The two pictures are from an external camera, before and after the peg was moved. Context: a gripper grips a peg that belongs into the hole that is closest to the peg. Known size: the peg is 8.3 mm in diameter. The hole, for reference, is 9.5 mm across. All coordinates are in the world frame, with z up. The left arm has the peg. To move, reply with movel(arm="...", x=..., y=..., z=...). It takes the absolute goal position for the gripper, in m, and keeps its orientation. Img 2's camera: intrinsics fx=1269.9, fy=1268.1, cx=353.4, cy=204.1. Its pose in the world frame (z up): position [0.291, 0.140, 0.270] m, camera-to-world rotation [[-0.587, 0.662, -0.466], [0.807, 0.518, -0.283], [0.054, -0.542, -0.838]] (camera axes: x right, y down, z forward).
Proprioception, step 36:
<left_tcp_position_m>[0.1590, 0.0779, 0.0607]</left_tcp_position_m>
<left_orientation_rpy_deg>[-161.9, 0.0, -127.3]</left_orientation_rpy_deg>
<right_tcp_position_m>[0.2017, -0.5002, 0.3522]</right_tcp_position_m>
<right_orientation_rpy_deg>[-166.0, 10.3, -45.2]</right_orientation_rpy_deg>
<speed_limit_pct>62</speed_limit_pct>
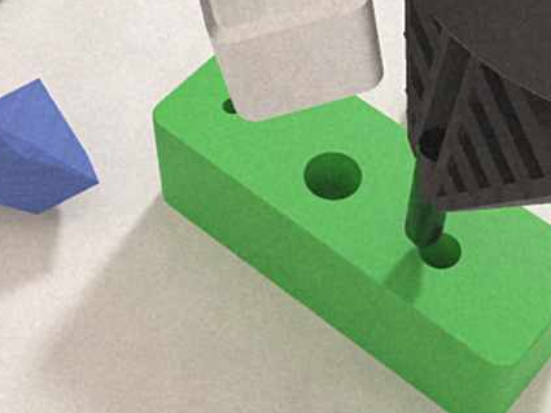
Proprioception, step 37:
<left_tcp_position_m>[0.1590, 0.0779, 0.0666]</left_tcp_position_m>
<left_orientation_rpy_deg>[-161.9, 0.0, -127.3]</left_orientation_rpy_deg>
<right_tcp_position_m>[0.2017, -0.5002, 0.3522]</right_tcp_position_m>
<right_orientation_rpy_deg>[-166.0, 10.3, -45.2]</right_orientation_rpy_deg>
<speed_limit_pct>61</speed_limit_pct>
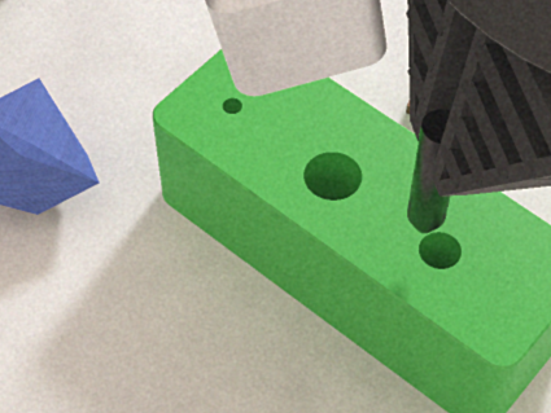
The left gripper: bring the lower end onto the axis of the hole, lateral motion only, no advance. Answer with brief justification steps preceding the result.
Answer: Now at [0.1590, 0.0779, 0.0666]
Move by [-0.0014, 0.0042, 0.0000]
x: 0.1590 - 0.0014 = 0.1576
y: 0.0779 + 0.0042 = 0.0821
z: 0.0666 + 0.0000 = 0.0666
=> movel(arm="left", x=0.1576, y=0.0821, z=0.0666)
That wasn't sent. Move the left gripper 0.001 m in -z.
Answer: movel(arm="left", x=0.1590, y=0.0779, z=0.0656)
